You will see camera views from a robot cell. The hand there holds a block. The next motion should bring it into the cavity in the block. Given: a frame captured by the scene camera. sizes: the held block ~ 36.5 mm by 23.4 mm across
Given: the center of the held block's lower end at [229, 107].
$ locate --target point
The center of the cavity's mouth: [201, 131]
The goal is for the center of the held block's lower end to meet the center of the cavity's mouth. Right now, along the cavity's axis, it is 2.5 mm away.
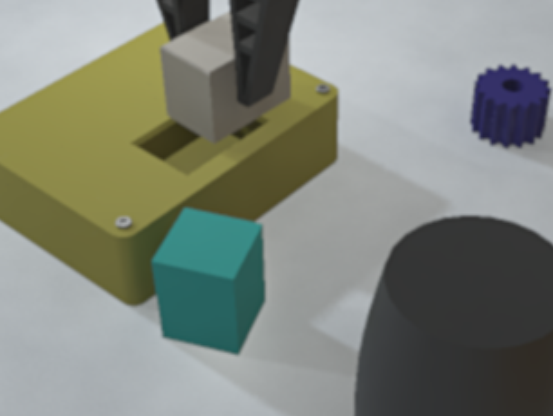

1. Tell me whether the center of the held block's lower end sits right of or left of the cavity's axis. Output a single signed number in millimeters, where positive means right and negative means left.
10
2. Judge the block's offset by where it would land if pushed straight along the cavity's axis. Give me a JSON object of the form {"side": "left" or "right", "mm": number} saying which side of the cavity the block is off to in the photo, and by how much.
{"side": "right", "mm": 10}
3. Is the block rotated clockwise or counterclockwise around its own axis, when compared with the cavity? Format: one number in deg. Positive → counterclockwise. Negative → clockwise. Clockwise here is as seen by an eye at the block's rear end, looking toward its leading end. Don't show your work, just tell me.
-3
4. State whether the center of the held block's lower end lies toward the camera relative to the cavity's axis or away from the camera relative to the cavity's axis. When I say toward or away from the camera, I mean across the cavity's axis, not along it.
away
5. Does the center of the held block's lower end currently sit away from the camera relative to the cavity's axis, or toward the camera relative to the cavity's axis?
away
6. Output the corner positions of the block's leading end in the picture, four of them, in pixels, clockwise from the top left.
[170, 116], [243, 74], [288, 99], [214, 143]
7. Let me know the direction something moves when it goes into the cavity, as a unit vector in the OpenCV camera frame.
[-0.02, 0.72, 0.70]
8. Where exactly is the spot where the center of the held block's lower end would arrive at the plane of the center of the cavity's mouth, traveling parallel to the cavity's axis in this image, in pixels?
[230, 114]
